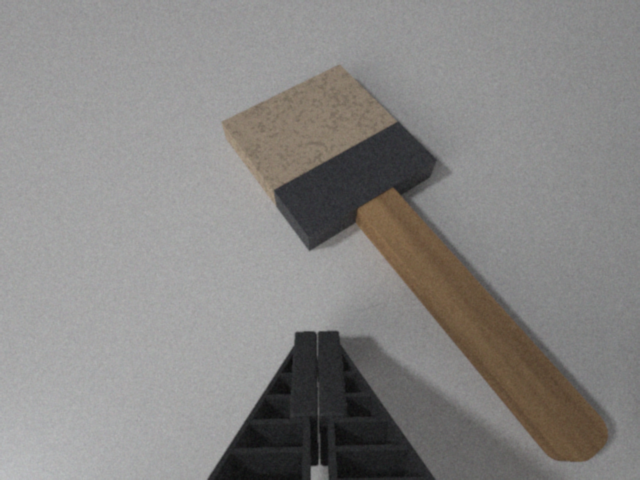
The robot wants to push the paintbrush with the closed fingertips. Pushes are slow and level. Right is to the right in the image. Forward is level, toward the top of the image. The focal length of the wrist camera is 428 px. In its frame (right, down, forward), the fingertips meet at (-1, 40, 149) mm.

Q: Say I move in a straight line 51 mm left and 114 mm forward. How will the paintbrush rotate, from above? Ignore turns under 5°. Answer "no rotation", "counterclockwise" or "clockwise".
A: no rotation
